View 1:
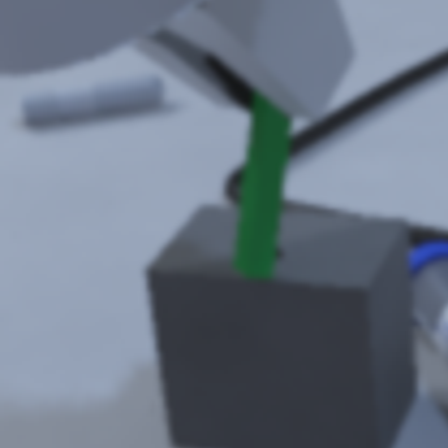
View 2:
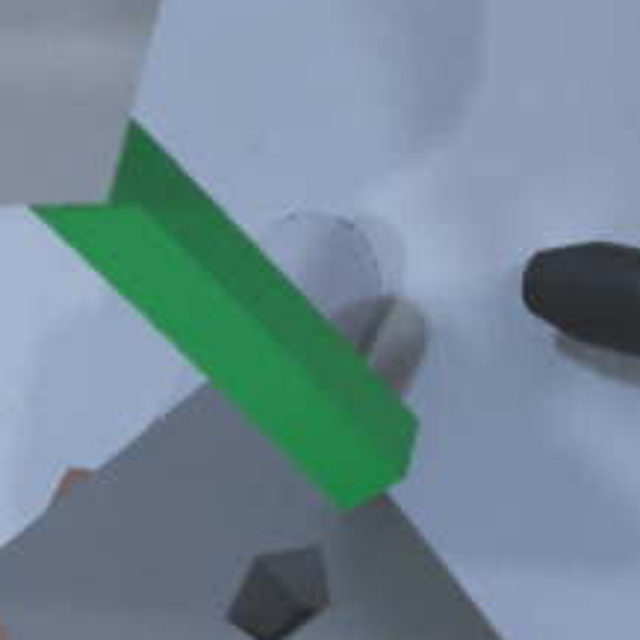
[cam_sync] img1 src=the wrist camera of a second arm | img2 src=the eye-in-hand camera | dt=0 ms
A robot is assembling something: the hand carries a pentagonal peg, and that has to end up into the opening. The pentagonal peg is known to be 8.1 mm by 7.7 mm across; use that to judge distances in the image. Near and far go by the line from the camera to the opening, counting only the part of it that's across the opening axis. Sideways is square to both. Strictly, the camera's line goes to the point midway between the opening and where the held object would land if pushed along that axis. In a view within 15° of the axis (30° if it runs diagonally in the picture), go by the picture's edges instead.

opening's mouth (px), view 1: [264, 254]
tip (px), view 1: [255, 269]
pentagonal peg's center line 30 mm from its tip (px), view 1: [273, 118]
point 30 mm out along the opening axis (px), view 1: [249, 109]
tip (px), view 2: [372, 461]
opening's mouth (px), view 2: [279, 594]
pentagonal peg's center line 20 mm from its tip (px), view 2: [181, 266]
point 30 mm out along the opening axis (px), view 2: [15, 320]
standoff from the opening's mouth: 2.3 mm
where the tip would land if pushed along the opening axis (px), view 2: [387, 480]
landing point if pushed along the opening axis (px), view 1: [256, 280]
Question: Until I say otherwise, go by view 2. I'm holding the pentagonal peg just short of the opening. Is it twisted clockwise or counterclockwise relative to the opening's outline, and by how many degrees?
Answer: Clockwise, 22 degrees.
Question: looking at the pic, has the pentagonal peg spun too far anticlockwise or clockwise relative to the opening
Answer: clockwise
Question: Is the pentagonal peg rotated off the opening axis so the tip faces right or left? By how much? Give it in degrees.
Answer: right, 4°
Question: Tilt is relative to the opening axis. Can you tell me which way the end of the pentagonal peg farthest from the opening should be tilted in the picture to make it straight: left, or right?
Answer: Right
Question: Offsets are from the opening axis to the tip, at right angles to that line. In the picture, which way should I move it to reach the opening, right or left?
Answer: left
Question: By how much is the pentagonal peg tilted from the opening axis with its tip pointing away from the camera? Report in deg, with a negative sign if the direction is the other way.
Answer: -11
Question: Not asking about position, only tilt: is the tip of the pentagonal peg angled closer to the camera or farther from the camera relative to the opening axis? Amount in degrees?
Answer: closer, 11°
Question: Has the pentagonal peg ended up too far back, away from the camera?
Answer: Yes
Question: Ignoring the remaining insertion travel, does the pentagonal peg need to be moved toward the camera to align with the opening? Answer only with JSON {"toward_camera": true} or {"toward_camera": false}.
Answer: {"toward_camera": true}
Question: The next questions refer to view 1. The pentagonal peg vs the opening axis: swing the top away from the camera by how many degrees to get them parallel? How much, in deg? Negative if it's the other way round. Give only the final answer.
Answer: -1
